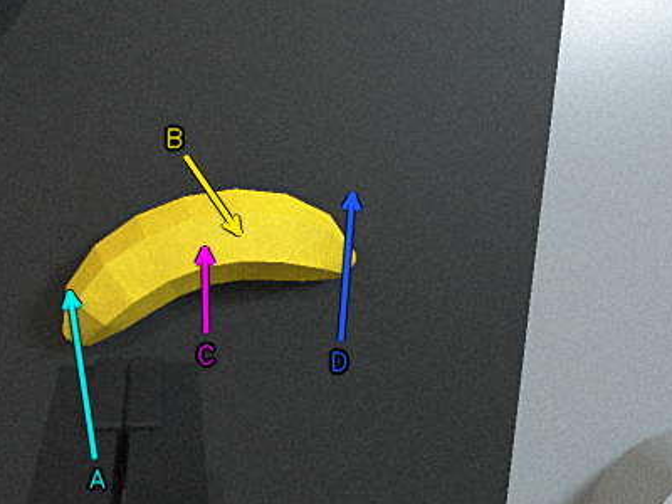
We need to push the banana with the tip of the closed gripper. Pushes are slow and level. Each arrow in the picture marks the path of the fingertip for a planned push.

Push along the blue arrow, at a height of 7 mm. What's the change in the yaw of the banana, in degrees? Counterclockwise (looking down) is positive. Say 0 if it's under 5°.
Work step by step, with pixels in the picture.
The push goes from (340, 339) to (352, 194).
In the picture, it goes mostly up.
The center of mass is at (200, 255).
The push's line passes right of the center of mass.
Pushing up, right of the center of mass, turns it counterclockwise.
Answer: 31
